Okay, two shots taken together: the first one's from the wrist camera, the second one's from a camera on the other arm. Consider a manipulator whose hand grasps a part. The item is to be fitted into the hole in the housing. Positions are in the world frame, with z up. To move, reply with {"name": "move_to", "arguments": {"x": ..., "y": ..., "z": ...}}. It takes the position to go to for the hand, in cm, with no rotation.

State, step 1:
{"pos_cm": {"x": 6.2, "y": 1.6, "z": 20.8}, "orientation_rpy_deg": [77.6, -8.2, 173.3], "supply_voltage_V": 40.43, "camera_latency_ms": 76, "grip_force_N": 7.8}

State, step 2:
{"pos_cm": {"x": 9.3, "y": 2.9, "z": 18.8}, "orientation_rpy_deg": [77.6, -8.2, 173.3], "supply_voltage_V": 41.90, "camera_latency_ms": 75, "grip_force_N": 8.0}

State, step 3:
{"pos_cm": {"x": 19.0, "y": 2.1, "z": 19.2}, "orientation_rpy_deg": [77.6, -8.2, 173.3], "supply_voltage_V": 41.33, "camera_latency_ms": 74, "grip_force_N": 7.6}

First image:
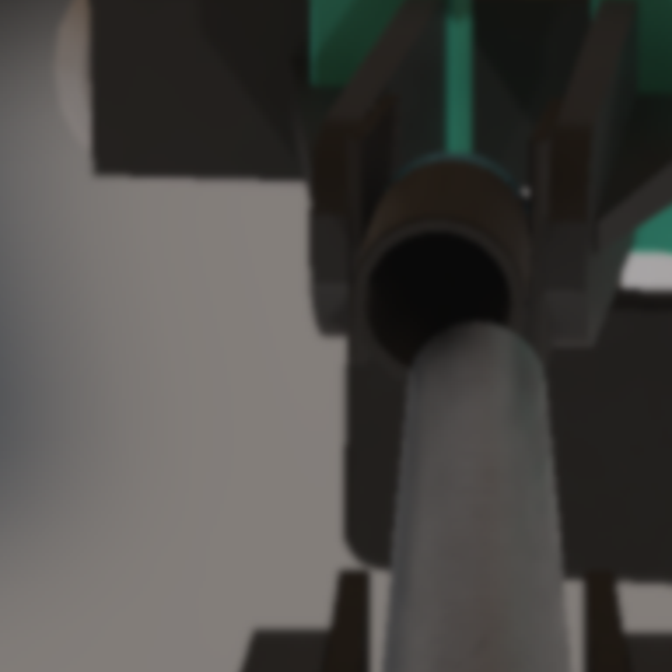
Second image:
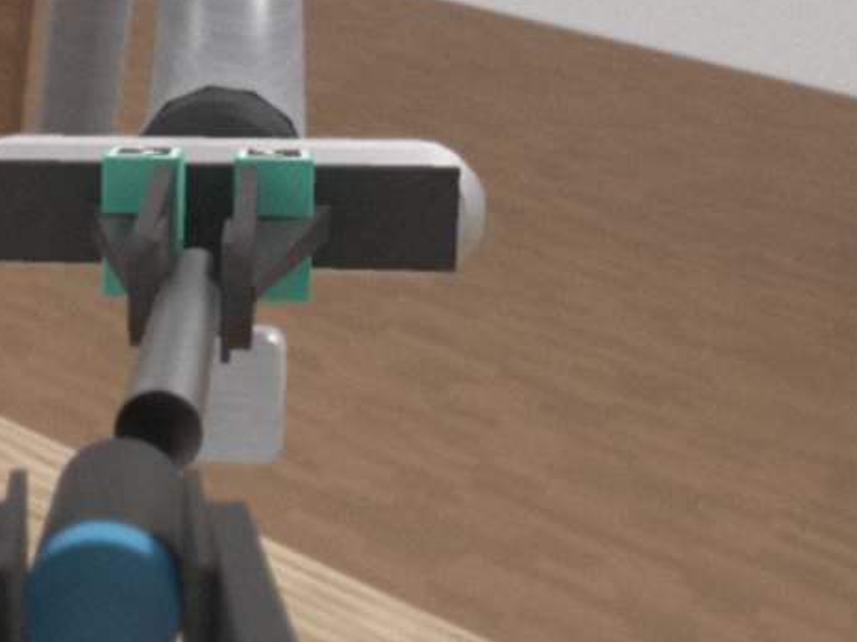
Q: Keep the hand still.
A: {"name": "move_to", "arguments": {"x": 19.0, "y": 2.1, "z": 19.2}}
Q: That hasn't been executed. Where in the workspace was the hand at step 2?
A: {"x": 9.3, "y": 2.9, "z": 18.8}
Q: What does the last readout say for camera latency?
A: 74 ms
